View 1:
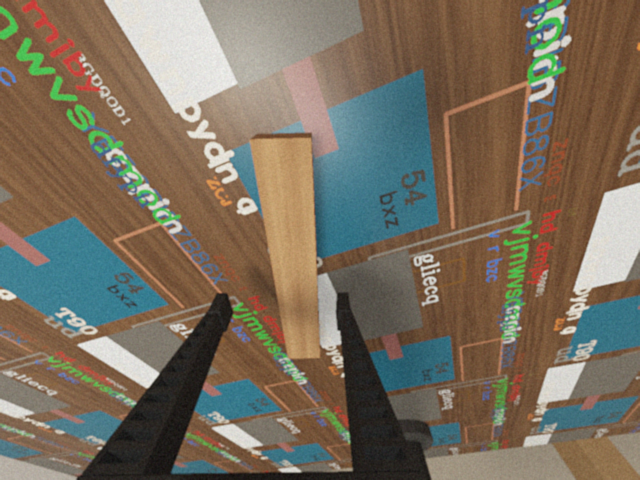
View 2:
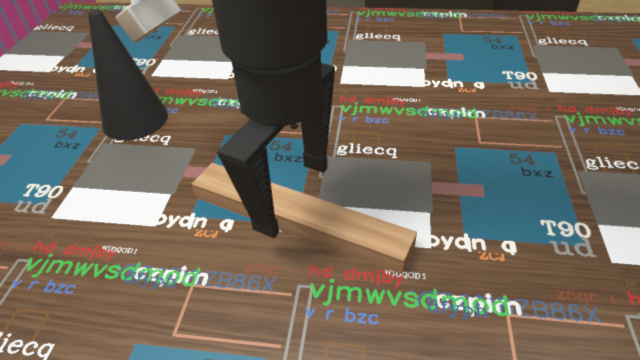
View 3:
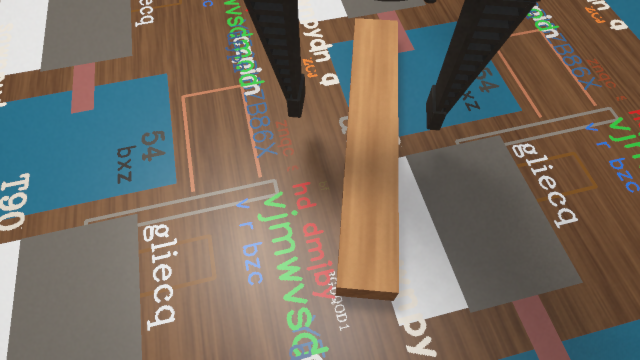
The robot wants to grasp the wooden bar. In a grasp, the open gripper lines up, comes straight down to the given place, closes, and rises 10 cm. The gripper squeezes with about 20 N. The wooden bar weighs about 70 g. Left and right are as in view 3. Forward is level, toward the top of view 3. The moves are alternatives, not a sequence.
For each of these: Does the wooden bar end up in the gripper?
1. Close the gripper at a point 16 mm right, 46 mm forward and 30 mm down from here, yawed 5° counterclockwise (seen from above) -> Yes
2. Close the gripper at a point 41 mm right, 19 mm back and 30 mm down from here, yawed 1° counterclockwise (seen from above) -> No
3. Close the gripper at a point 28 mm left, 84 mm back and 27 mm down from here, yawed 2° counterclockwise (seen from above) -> No
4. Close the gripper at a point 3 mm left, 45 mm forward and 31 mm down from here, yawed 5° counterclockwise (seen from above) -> Yes
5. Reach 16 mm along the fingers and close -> No
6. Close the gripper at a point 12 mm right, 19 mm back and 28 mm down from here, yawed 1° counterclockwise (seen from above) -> Yes
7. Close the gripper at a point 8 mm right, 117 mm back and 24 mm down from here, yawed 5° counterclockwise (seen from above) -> No
